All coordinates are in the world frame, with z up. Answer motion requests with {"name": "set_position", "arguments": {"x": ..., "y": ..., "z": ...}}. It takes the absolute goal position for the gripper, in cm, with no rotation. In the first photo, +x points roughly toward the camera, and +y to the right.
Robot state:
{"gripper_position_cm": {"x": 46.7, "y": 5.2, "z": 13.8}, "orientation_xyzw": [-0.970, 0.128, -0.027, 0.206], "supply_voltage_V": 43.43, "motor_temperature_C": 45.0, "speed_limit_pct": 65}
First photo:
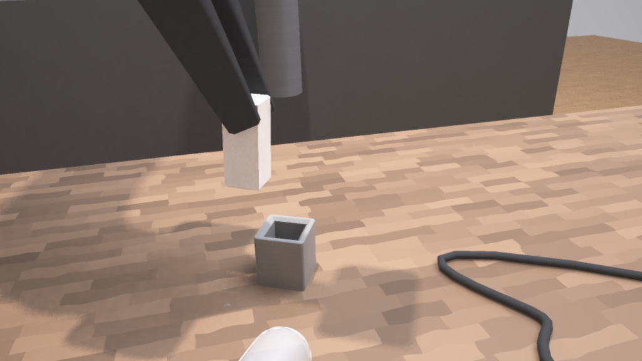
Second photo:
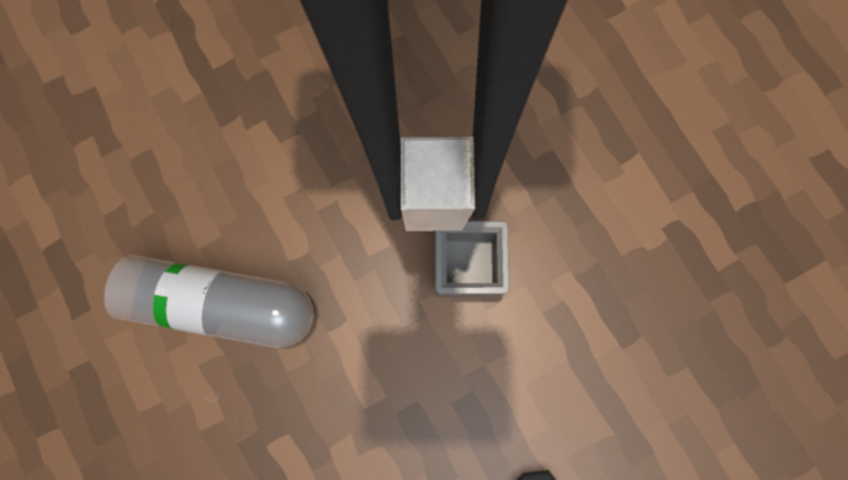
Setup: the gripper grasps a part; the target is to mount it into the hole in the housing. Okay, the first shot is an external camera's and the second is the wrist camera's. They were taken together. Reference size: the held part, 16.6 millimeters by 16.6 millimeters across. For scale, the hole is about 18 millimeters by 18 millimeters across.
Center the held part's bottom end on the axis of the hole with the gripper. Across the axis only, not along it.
{"name": "set_position", "arguments": {"x": 45.8, "y": 6.8, "z": 13.8}}
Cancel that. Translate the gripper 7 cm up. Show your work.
Now at {"x": 46.7, "y": 5.2, "z": 13.8}
Move by {"x": 0.0, "y": 0.0, "z": 7.0}
x: 46.7 + 0.0 = 46.7
y: 5.2 + 0.0 = 5.2
z: 13.8 + 7.0 = 20.8
Final answer: {"name": "set_position", "arguments": {"x": 46.7, "y": 5.2, "z": 20.8}}
